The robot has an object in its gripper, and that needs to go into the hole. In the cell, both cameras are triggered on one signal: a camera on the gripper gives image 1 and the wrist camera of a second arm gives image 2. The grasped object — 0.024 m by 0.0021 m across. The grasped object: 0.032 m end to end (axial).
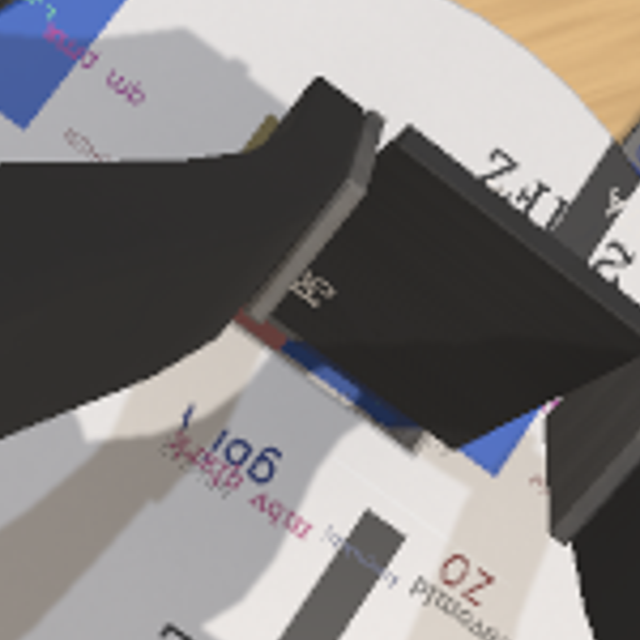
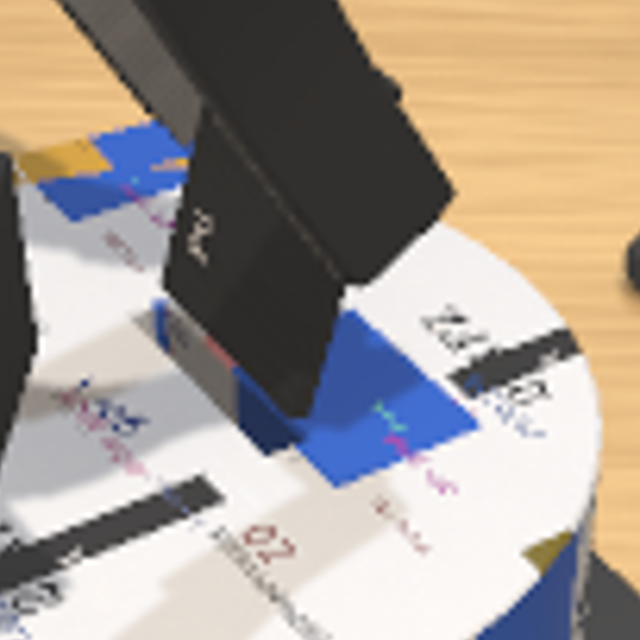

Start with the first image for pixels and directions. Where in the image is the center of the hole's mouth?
[308, 348]
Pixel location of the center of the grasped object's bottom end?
[348, 361]
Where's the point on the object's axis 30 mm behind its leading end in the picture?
[522, 245]
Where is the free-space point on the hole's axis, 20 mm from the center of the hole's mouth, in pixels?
[369, 336]
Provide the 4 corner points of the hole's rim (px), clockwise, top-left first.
[202, 242], [437, 416], [412, 452], [175, 279]
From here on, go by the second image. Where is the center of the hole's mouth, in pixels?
[213, 373]
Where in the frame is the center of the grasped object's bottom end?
[231, 351]
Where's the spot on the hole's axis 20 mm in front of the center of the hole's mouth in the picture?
[203, 191]
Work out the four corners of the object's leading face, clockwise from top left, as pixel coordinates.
[158, 288], [177, 287], [308, 419], [289, 421]
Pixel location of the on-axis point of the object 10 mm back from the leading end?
[255, 255]
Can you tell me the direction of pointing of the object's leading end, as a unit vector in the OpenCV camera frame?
[-0.27, 0.83, 0.48]
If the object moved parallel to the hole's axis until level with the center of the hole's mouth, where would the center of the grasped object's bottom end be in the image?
[232, 386]
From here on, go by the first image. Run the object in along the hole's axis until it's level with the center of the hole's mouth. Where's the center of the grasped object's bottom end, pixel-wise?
[337, 363]
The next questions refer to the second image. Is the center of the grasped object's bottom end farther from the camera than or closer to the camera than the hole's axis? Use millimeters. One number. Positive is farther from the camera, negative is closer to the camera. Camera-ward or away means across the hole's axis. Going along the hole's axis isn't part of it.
-2.2
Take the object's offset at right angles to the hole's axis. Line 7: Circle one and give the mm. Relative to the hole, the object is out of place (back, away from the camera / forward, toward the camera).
Forward, toward the camera, 2.2 mm
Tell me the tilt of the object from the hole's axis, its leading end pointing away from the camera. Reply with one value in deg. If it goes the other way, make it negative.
-7.9
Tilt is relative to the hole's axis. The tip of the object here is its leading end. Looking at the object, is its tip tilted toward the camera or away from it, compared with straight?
toward
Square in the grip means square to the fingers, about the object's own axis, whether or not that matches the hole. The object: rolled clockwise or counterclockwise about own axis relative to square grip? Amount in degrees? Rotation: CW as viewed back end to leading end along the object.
counterclockwise, 0.6°
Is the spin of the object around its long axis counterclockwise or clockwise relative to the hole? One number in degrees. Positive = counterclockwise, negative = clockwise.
0.0
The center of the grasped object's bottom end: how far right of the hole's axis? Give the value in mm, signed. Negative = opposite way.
1.7
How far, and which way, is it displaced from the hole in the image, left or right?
1.7 mm right
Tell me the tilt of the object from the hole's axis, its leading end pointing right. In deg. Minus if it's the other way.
-15.5
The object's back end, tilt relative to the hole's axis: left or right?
right
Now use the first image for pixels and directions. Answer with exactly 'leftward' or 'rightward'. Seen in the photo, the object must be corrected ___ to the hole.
leftward
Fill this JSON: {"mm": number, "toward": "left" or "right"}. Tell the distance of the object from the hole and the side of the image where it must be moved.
{"mm": 2.5, "toward": "left"}
